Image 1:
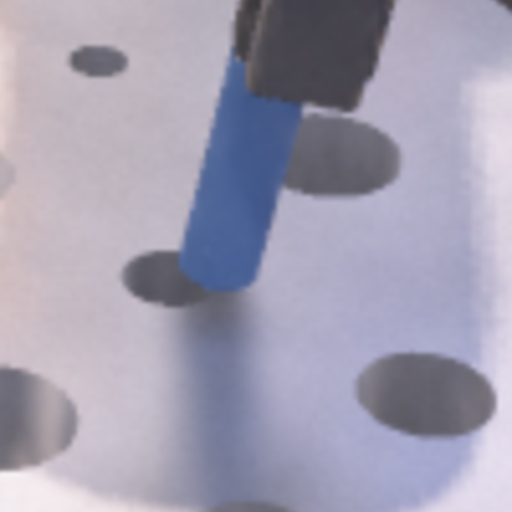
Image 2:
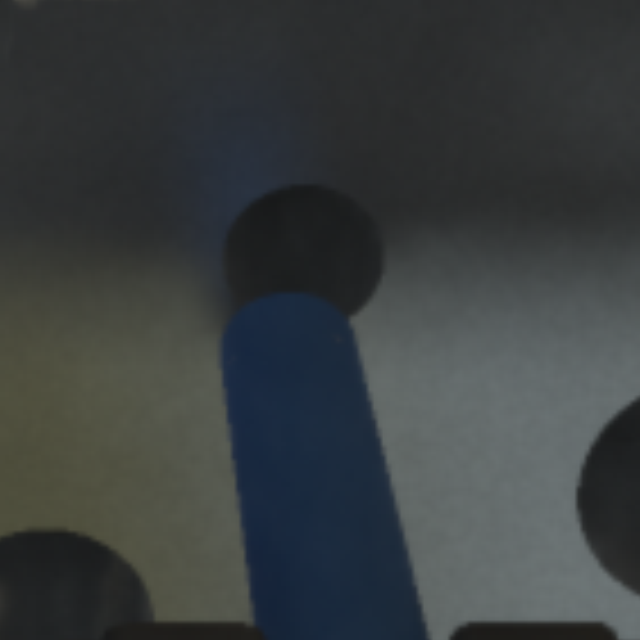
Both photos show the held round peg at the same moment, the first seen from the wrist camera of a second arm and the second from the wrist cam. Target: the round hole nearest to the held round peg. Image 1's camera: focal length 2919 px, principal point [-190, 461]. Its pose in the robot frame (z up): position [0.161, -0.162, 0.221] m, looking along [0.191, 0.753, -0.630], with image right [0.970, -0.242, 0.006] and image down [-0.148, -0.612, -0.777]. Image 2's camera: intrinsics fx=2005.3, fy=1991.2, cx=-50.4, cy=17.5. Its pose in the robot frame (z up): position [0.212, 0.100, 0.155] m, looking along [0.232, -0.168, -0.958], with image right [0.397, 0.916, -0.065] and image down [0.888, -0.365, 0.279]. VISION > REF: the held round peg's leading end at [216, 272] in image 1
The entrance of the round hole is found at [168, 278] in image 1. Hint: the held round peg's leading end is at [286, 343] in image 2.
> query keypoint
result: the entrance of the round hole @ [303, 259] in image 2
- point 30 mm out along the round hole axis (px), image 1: [191, 51]
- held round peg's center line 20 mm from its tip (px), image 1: [255, 125]
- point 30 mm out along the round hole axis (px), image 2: [361, 477]
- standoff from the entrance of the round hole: 2.2 mm
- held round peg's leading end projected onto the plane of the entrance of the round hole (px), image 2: [283, 329]
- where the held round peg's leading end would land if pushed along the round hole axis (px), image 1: [214, 288]
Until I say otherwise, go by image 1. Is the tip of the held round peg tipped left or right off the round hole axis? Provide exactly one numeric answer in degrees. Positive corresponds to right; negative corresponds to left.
-6.8
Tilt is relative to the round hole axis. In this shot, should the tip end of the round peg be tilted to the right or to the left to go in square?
It should be tilted to the right.
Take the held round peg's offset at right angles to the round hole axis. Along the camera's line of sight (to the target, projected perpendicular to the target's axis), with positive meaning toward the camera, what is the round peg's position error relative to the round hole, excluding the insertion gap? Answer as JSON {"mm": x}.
{"mm": 1.1}
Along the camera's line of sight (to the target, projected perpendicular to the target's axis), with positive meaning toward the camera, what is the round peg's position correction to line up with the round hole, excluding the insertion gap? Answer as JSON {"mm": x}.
{"mm": -1.1}
